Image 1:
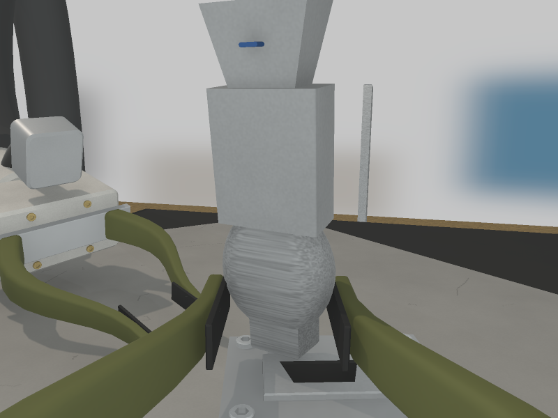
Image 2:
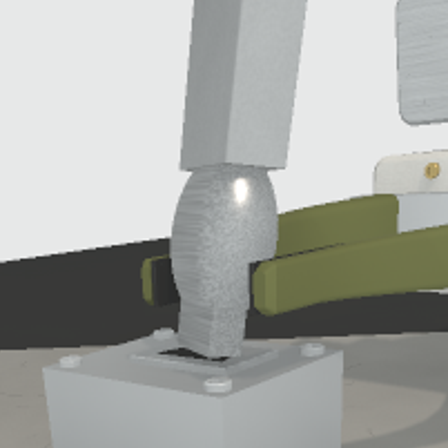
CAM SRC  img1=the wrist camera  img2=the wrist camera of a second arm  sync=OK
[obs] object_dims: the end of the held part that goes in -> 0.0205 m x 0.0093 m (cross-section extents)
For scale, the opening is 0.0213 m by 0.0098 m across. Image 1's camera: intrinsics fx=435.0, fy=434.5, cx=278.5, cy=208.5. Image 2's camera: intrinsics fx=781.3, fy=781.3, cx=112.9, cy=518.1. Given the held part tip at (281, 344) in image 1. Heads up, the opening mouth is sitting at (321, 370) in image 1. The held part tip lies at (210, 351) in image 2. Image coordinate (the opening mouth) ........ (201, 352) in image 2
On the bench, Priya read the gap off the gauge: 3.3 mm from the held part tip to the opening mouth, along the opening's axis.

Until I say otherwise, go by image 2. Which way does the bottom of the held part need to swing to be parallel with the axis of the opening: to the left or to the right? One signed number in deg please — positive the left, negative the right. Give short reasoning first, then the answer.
Bottom at (210, 351)
50 mm back along its center line: (234, 116)
If it were straight, that would be at (199, 115)
The difference has a component of 36.2 px to the right
At about 4.75 px/mm, that's 36.2 / 4.75 = 7.6 mm
Its rear end leans asin(7.6 / 50) = 9° that way, so its bottom points to the left
So: -9
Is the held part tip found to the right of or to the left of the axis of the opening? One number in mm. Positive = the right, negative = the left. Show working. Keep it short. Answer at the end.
Bottom at (210, 351), opening at (201, 352)
Gap along the axis ≈ 3.3 mm
Pushed straight in, it lands at (210, 365)
Its miss has a component of 8.4 px to the right
Scale that way ≈ 4.08 px/mm
Offset = 8.4 / 4.08 = 2.1 mm
So: +2.1
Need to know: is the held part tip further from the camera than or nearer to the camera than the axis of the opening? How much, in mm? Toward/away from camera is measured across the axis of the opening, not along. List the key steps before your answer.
Image 2: bottom at (210, 351), opening at (201, 352)
Image 1: bottom at (281, 344), opening at (321, 370)
Let g be the gap along the axis, d the offset away from image 2's camera, and s the offset to the right in image 2
s ≈ 2.1 mm
In image 2 it looks 0.1 mm out along the axis: 0.98 g + 0.22 d = 0.1
In image 1 it looks -12.1 mm across the axis (right is positive): 0.77 d - 0.64 s = -12.1
Solving: g = 3.2 mm, d = -14.0 mm
So: 14.0 mm nearer
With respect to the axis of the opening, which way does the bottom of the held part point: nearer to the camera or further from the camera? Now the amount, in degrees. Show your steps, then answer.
If it were straight, the held part would be seen about 77° from end-on
It's seen about 83° from end-on
Its rear end leans 83 - 77 = 6° further from the camera, so its bottom points nearer to the camera
So: 6° nearer
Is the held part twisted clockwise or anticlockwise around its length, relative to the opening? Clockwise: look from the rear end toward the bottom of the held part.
clockwise
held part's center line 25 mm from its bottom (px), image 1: (277, 269)
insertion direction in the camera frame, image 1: [-0.01, 0.98, 0.18]
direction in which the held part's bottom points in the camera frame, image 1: [0.04, 0.94, 0.34]
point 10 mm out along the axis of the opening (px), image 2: (199, 312)
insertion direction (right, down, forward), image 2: [0.10, 0.91, 0.41]
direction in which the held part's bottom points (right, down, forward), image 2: [-0.06, 0.94, 0.34]
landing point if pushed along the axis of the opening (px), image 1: (280, 354)
